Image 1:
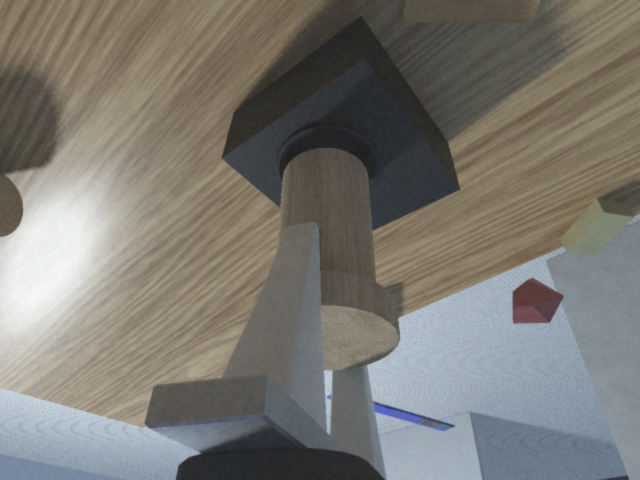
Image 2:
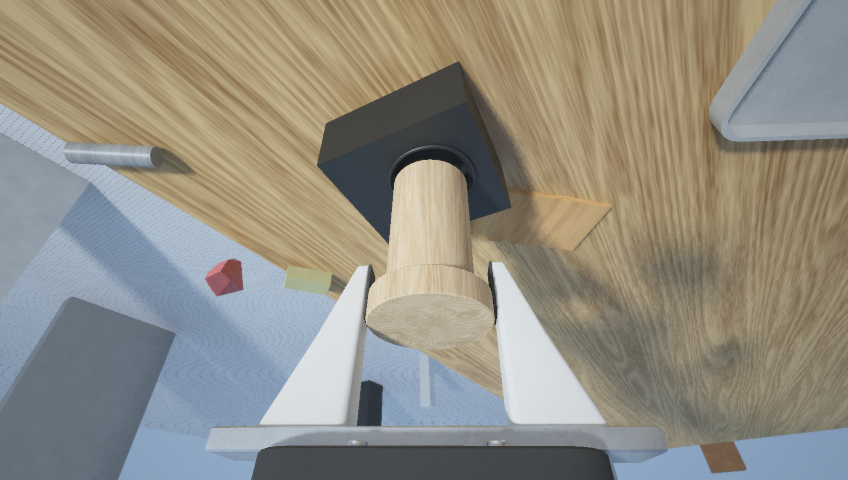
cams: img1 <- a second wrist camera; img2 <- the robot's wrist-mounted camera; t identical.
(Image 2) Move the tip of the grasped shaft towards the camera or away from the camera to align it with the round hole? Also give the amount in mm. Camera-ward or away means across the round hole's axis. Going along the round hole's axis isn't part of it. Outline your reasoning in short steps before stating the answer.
Image 2: tip at x=430, y=184, round hole at x=431, y=182
Image 1: tip at x=325, y=177, round hole at x=327, y=170
Let g be the gap along the axis, d the offset away from image 2's camera, and s the offset to the right in image 2
s ≈ -0.7 mm
In image 2 it looks 1.2 mm out along the axis: 0.68 g + 0.73 d = 1.2
In image 1 it looks -0.7 mm across the axis (right is positive): 0.96 d - 0.29 s = -0.7
Solving: g = 2.8 mm, d = -0.9 mm
So: Away, 0.9 mm
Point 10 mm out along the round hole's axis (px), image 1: x=327, y=188
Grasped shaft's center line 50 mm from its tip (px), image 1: x=324, y=292
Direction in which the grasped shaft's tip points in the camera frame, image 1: [0.01, -0.79, 0.62]
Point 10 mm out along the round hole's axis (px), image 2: x=433, y=198
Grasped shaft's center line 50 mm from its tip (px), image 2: x=430, y=283
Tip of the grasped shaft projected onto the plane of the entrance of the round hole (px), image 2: x=430, y=180
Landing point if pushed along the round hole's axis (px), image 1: x=325, y=172
